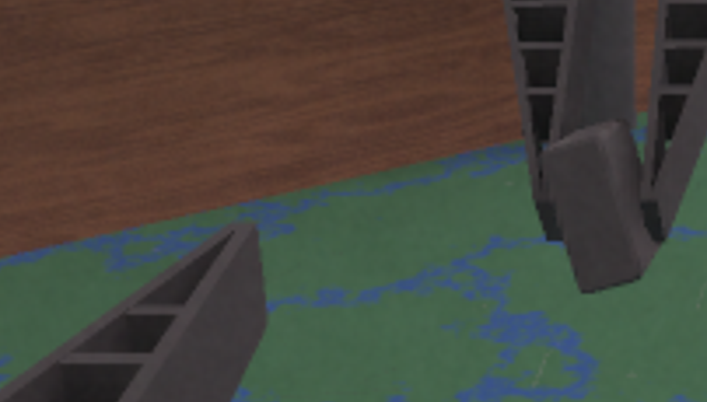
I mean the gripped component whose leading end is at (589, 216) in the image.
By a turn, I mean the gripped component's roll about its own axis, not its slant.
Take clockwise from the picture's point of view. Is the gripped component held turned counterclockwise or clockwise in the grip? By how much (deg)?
Counterclockwise, 16°
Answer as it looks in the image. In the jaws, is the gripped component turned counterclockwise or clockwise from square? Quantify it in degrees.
Counterclockwise, 16°
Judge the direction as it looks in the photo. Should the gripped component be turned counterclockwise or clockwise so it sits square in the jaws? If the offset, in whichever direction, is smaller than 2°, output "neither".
Clockwise
